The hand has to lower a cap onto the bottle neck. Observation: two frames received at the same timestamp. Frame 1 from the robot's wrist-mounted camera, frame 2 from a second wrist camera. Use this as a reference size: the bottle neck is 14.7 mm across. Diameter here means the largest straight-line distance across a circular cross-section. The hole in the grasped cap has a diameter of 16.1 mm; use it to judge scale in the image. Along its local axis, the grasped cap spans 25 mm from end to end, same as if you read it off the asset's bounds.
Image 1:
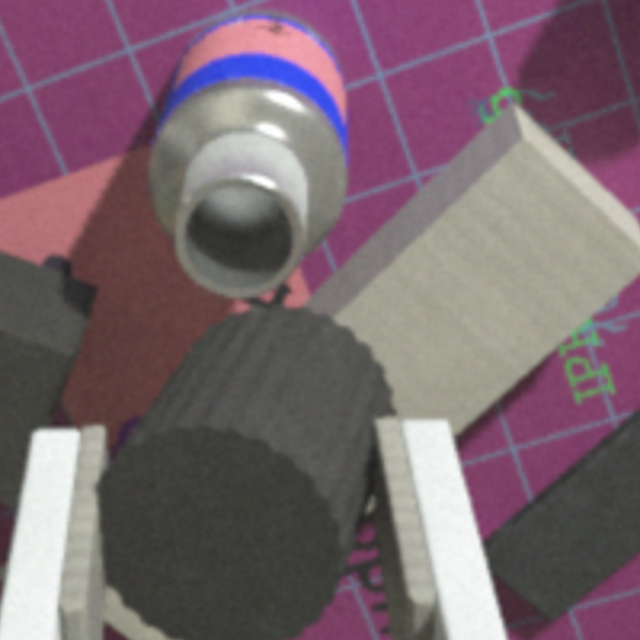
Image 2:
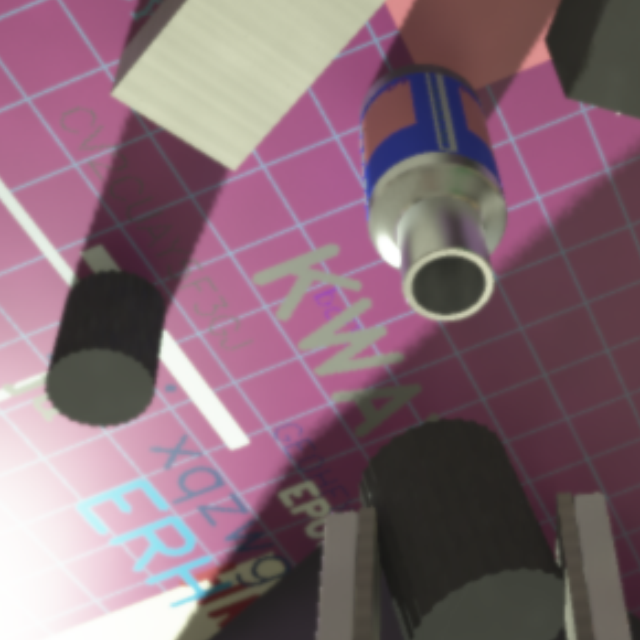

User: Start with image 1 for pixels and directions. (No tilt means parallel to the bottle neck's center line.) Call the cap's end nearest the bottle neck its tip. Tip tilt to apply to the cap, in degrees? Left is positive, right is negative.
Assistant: +11°

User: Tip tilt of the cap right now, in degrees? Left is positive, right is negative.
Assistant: -11°

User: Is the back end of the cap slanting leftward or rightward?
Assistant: It slants leftward.

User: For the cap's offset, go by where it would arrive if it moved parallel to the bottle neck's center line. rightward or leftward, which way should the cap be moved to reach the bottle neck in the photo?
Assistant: leftward

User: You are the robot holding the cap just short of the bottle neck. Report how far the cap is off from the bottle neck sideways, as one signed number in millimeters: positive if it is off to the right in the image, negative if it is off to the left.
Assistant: +6.1 mm
